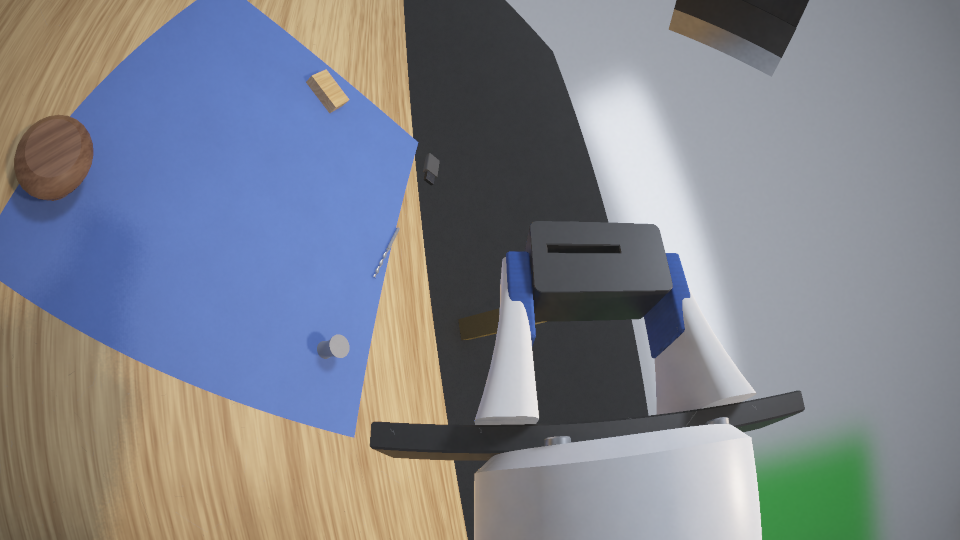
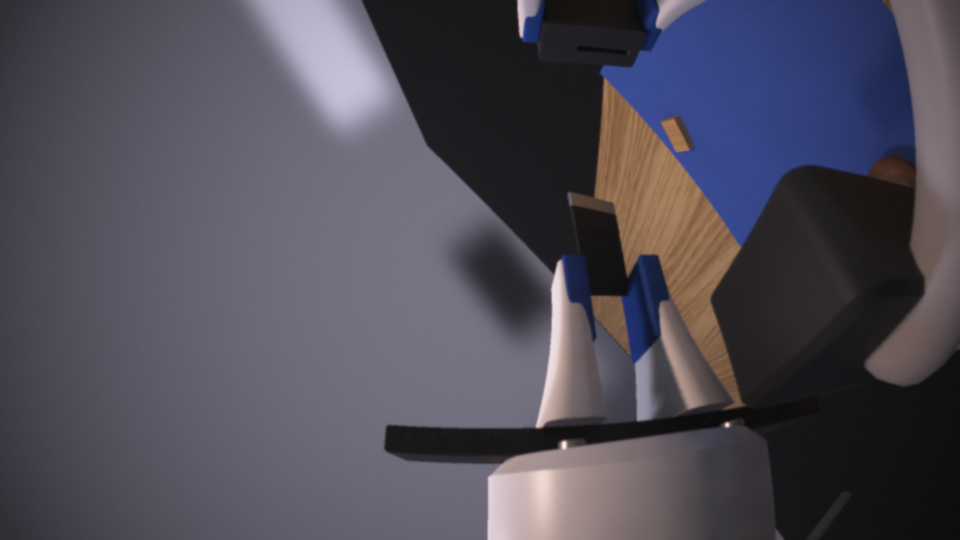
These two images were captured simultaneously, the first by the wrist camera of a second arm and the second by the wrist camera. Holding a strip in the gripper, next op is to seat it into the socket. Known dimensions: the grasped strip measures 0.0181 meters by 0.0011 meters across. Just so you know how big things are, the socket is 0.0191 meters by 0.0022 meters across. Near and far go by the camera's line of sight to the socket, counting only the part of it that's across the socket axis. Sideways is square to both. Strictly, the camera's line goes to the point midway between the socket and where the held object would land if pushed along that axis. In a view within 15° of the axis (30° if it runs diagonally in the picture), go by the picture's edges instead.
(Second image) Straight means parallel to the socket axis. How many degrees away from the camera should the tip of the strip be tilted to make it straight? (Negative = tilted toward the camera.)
-2°

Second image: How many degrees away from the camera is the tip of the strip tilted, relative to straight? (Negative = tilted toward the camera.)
2°

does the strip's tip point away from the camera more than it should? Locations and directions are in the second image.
yes

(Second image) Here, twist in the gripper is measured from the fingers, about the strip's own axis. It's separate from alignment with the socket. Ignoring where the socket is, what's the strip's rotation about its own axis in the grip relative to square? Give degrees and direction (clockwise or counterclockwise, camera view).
30° clockwise

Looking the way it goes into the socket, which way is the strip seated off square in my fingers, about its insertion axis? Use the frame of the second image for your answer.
Clockwise

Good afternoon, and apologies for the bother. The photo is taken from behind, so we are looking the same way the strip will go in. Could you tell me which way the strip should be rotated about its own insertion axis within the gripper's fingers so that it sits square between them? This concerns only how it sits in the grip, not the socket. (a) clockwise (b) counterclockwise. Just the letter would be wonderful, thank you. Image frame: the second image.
b

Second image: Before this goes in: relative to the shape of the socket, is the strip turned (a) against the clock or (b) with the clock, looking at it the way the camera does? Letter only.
b

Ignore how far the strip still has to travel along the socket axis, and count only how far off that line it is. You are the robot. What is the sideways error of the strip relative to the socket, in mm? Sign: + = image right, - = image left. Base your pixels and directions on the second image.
-12 mm

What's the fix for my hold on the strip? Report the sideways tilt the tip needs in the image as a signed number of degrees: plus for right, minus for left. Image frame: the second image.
5°

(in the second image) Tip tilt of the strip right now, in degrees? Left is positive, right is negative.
+5°
